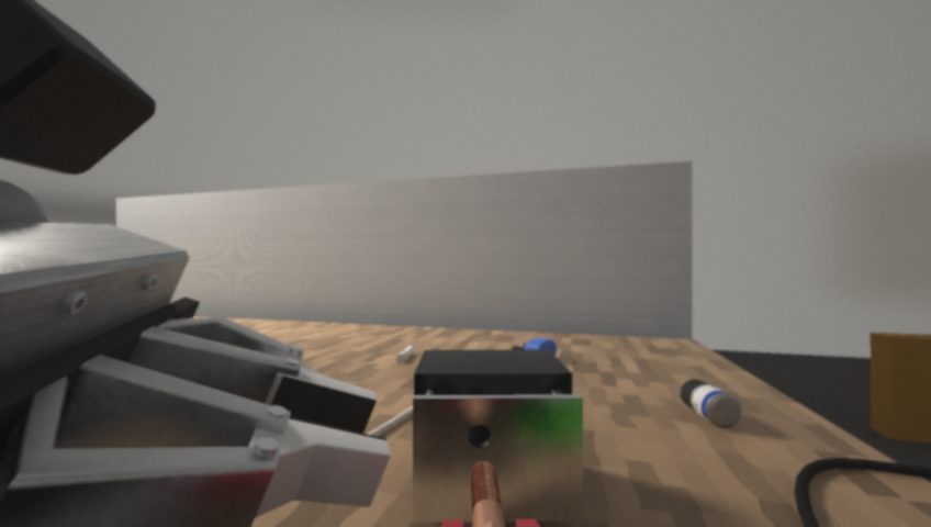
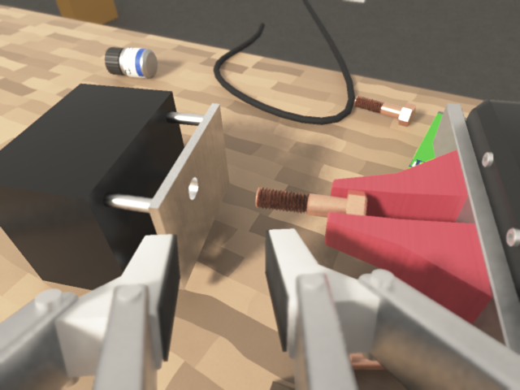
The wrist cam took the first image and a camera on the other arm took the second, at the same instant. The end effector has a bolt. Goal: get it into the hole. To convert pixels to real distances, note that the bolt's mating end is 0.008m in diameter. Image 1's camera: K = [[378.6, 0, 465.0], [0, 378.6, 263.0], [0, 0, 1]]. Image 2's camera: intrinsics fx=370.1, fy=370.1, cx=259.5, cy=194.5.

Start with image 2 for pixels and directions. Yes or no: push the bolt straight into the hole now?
Yes. It's lined up and straight, so guide it straight in.
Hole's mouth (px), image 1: [479, 436]
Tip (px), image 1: [483, 473]
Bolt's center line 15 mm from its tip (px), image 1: [486, 505]
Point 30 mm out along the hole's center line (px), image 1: [484, 483]
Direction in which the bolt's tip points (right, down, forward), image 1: [-0.01, 0.00, 1.00]
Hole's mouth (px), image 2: [193, 188]
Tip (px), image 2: [257, 197]
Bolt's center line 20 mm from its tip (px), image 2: [312, 204]
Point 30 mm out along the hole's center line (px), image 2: [270, 199]
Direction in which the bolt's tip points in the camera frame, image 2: [-0.97, -0.13, 0.19]
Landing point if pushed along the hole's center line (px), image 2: [193, 188]
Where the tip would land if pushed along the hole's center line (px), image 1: [479, 436]

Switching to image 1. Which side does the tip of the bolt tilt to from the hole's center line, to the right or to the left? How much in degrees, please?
0 deg
